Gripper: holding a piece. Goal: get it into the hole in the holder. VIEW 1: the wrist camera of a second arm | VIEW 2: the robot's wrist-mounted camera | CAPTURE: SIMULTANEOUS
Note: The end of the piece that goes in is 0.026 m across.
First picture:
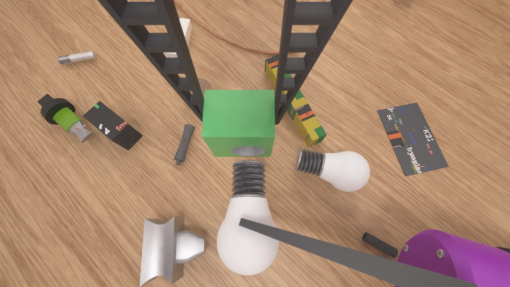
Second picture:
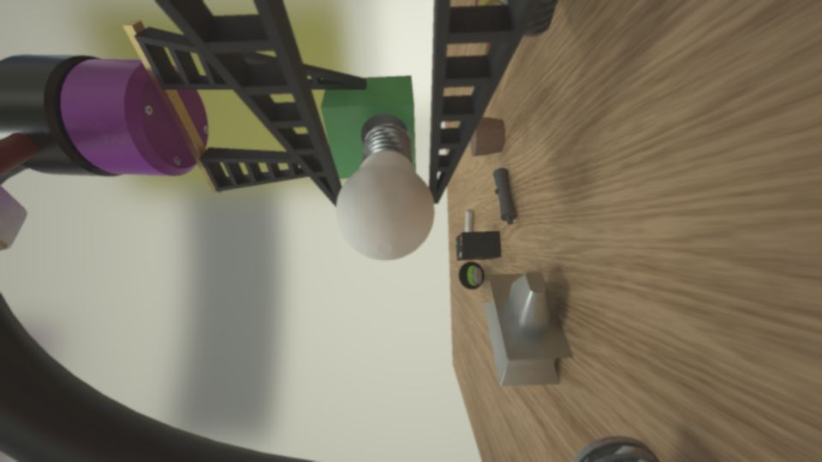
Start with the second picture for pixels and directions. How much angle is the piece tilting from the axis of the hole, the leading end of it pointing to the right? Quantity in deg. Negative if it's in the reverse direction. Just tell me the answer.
1
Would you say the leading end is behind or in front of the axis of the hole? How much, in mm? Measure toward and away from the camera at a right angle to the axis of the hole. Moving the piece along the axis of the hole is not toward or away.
1 mm in front
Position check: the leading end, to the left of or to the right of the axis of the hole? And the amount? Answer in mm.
2 mm right
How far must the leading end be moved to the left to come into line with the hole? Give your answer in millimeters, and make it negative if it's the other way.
2
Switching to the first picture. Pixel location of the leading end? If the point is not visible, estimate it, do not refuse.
(249, 164)
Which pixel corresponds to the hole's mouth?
(248, 151)
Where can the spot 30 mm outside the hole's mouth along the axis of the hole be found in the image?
(247, 190)
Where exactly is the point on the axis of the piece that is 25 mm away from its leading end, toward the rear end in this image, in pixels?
(248, 197)
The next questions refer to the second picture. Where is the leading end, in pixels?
(388, 144)
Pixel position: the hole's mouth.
(384, 135)
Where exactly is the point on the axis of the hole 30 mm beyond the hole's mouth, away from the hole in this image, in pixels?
(384, 168)
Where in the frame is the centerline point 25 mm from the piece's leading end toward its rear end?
(387, 172)
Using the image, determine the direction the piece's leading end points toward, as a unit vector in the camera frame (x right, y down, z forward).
[-0.03, -0.73, 0.69]
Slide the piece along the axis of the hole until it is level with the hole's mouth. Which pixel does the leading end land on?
(388, 134)
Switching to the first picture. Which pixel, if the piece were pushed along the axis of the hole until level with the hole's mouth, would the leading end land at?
(249, 151)
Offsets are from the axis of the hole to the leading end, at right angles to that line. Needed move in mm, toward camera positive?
2 mm
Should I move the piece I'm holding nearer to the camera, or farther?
I should move it nearer.
